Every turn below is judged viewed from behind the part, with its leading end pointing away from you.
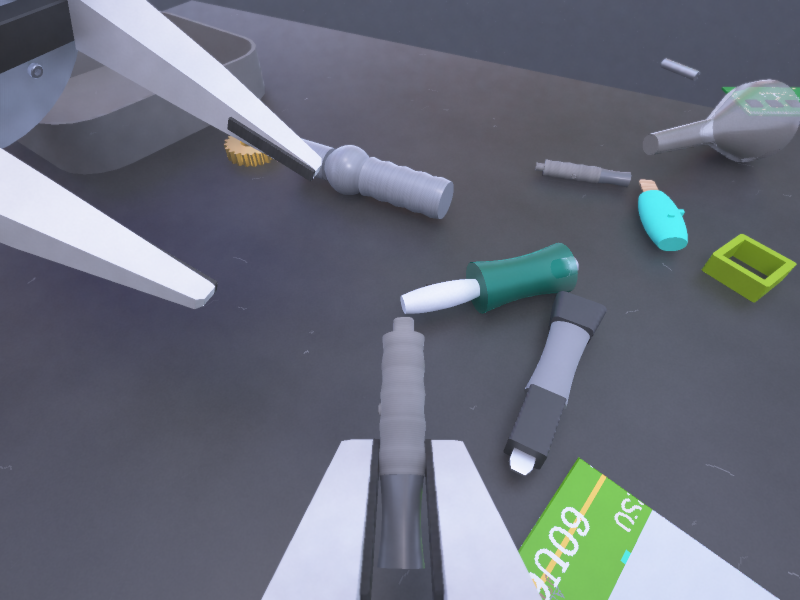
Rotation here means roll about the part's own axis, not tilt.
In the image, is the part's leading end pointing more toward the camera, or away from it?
Away
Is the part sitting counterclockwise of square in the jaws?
Yes
